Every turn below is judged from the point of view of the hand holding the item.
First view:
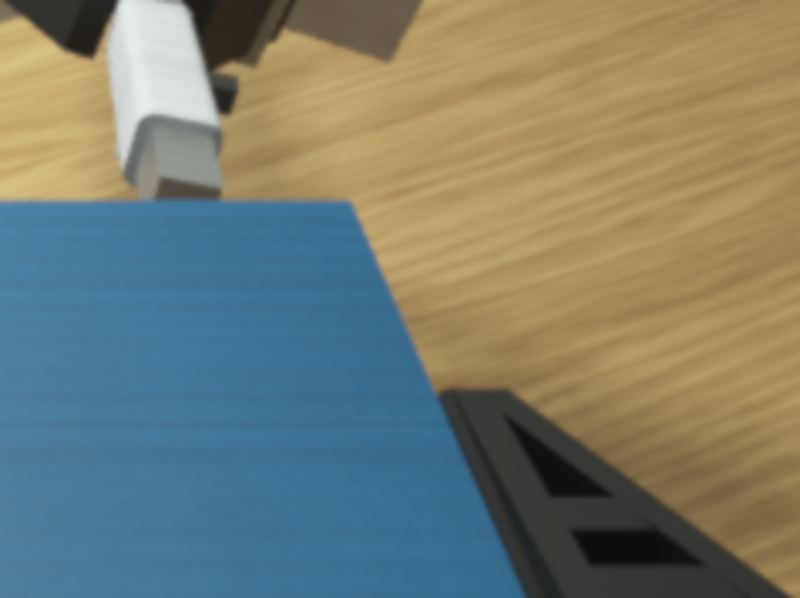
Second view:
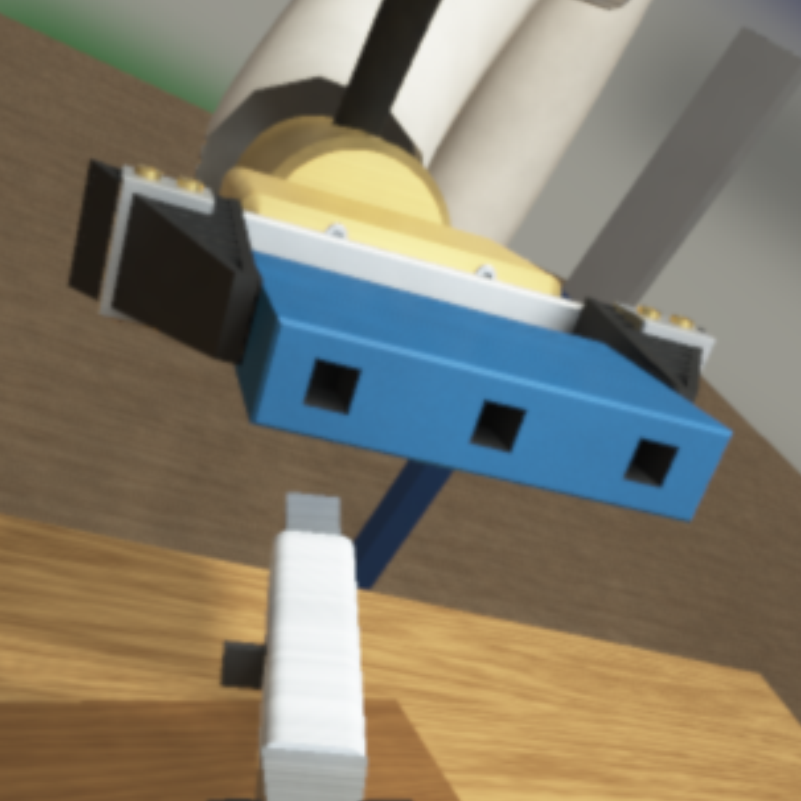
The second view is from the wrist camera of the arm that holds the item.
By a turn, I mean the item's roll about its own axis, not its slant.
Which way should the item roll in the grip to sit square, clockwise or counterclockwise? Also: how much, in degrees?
7.0° counterclockwise
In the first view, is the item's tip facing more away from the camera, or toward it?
toward
